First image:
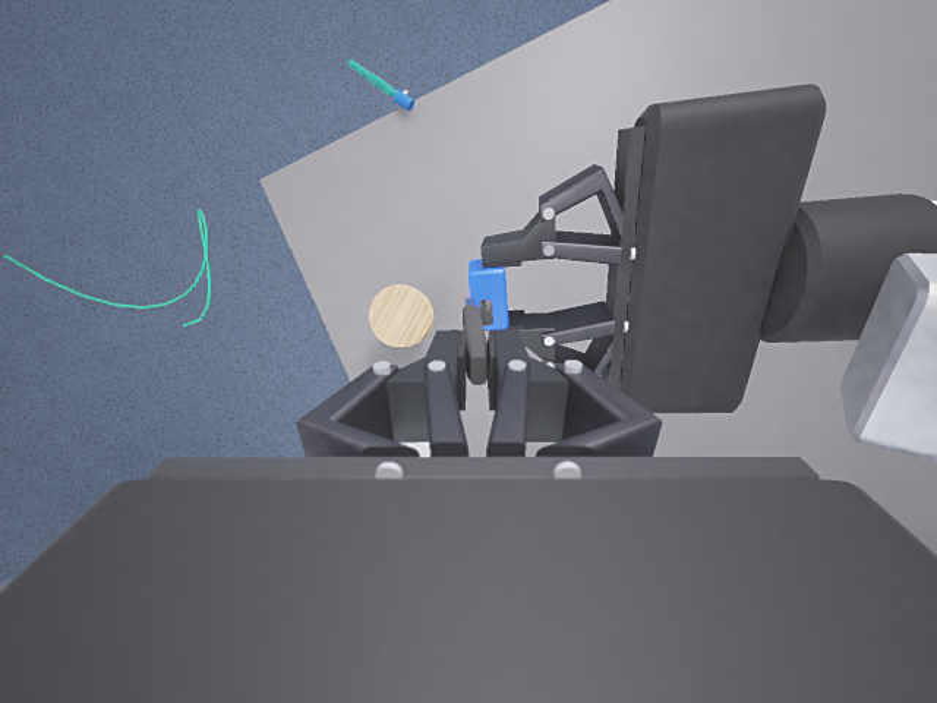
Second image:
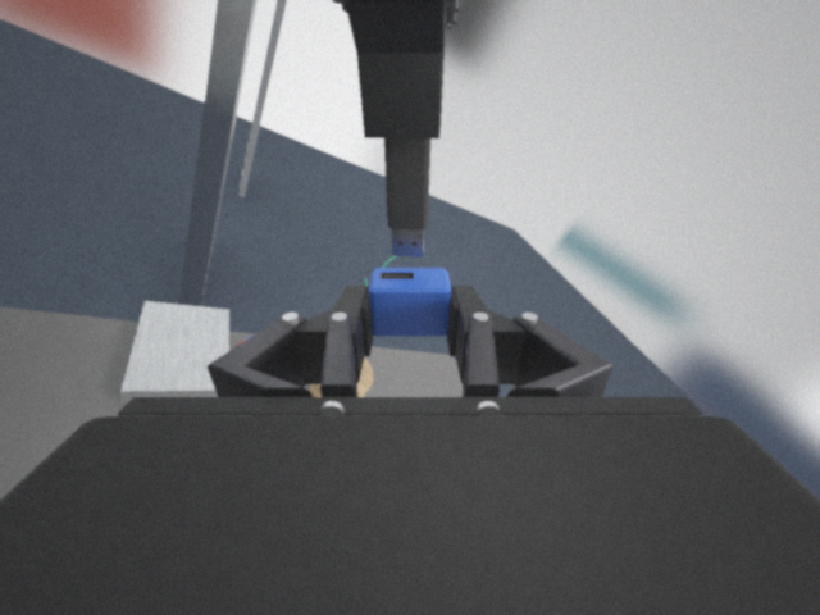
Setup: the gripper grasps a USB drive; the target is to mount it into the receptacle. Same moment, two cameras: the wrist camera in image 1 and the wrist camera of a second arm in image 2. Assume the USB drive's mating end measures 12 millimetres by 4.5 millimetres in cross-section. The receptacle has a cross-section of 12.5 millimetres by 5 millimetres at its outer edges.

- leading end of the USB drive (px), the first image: (470, 310)
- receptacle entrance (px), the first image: (486, 312)
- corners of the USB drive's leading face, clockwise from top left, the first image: (464, 297), (474, 297), (475, 322), (465, 322)
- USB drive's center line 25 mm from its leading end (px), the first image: (473, 333)
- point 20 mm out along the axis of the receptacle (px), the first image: (487, 331)
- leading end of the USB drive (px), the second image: (408, 254)
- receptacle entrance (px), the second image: (396, 275)
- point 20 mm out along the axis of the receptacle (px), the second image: (395, 225)
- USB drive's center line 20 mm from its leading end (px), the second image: (407, 204)
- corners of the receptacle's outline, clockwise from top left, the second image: (380, 272), (413, 272), (413, 279), (380, 279)
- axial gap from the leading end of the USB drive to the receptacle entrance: 5.5 mm
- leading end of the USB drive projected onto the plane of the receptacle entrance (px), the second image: (408, 266)
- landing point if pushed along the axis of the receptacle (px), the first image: (470, 305)

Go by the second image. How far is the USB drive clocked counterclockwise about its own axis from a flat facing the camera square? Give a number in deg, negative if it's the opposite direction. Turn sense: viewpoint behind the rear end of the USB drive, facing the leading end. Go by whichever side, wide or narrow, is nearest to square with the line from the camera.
-5.4

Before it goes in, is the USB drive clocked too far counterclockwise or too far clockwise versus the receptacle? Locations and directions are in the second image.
clockwise

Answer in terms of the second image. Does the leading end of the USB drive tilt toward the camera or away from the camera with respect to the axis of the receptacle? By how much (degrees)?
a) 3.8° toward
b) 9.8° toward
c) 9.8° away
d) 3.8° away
d

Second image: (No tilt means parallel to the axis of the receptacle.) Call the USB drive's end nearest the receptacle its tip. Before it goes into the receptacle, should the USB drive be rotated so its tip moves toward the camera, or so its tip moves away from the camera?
It should be rotated so its tip moves toward the camera.

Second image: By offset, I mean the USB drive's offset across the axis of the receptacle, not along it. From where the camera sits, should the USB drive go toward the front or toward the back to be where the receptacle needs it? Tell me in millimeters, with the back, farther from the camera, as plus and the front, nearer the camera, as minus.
-7.3 mm

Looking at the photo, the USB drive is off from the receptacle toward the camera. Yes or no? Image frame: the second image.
No

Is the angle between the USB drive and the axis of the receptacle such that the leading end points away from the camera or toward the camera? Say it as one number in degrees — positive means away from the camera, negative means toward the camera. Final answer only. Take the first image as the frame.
+0.3
